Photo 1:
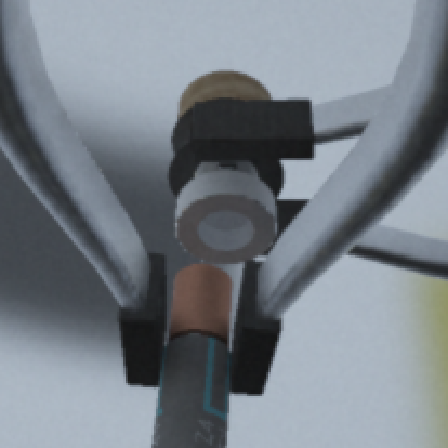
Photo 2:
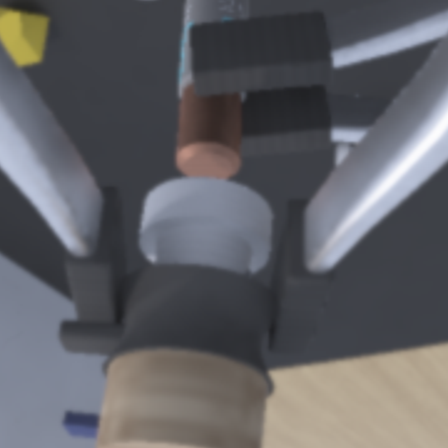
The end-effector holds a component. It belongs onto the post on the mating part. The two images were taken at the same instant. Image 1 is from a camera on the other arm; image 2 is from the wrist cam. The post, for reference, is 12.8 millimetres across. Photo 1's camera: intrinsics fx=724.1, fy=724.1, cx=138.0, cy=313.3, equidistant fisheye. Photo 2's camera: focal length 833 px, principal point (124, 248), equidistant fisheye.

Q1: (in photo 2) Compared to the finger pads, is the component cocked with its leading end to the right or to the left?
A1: right
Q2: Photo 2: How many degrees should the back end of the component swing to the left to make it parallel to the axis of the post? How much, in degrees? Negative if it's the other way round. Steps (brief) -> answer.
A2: Leading end at (208, 211)
30 mm back along its center line: (190, 363)
If it were straight, that would be at (198, 361)
The difference has a component of 8.3 px to the left
At about 5.95 px/mm, that's 8.3 / 5.95 = 1.4 mm
Its back end leans asin(1.4 / 30) = 3° that way, so its leading end points to the right
Answer: -3
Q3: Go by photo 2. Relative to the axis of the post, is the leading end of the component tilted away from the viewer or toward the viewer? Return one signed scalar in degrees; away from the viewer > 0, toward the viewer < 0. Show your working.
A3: If it were straight, the component would be seen about 57° from end-on
It's seen about 59° from end-on
Its back end leans 59 - 57 = 2° away from the viewer, so its leading end points toward the viewer
Answer: -2
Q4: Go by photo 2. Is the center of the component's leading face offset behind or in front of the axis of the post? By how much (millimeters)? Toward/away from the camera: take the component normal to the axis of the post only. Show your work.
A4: Photo 2: leading end at (208, 211), post at (207, 168)
Photo 1: leading end at (226, 231), post at (203, 277)
Let g be the gap along the axis, d the offset away from photo 2's camera, and s the offset to the right in photo 2
s ≈ 0.6 mm
In photo 2 it looks 8.0 mm out along the axis: 0.81 g + 0.59 d = 8.0
In photo 1 it looks 4.3 mm across the axis (right is positive): -0.99 d - 0.14 s = 4.3
Solving: g = 13.1 mm, d = -4.4 mm
Answer: 4.4 mm in front
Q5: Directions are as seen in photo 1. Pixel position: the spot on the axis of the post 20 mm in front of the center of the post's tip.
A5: (208, 212)
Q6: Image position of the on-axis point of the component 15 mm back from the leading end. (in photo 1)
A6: (226, 188)
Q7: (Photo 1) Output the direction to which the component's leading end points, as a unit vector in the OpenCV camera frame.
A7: [-0.09, 0.78, -0.62]
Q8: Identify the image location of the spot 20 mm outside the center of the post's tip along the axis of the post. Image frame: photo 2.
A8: (202, 255)
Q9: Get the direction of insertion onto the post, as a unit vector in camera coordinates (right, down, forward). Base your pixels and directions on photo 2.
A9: [0.10, -0.86, 0.50]
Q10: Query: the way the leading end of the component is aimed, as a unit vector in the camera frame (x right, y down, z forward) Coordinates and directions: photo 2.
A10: [0.15, -0.87, 0.47]
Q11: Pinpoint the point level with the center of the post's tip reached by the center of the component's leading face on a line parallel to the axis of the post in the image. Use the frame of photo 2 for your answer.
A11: (211, 154)
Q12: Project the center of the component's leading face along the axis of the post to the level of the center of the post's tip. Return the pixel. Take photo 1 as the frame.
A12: (223, 275)
